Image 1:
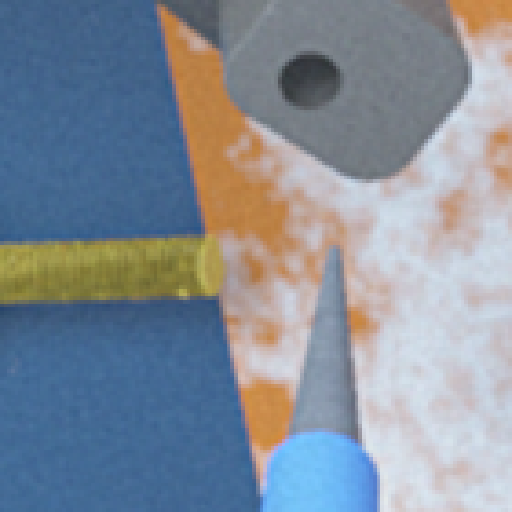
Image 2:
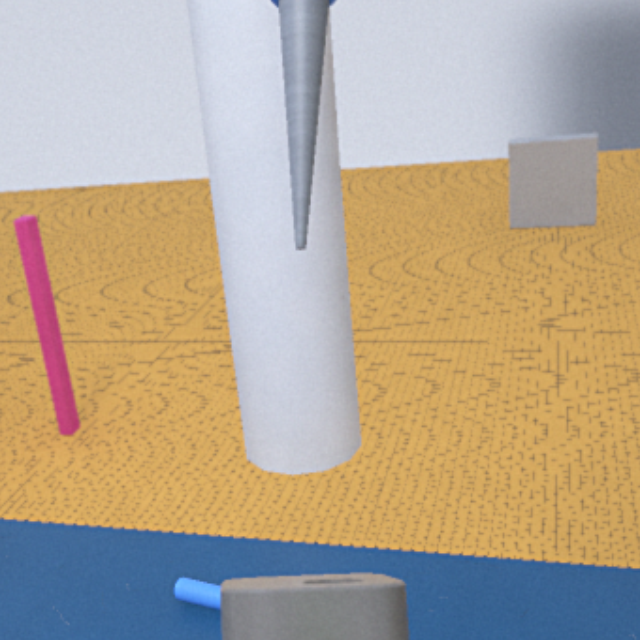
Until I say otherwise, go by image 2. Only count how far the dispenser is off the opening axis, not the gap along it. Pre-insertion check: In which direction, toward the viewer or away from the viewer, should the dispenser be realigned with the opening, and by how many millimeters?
Away from the viewer, 2.9 mm
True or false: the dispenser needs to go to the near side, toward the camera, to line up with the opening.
False
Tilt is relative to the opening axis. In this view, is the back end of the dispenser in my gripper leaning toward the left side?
No
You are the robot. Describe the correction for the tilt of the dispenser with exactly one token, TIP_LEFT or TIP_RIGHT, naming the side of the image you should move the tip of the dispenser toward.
TIP_RIGHT
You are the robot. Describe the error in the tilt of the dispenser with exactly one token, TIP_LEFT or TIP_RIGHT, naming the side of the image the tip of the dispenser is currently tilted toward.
TIP_LEFT
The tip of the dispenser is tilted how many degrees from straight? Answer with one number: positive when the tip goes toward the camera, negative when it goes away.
-5°
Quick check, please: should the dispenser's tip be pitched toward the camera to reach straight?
Yes
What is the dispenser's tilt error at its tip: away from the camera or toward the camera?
The tip is off by 5° away from the camera.
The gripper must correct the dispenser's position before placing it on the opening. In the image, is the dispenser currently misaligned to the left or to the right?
To the left
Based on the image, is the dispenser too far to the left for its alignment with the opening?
Yes
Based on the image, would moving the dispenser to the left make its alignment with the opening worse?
Yes
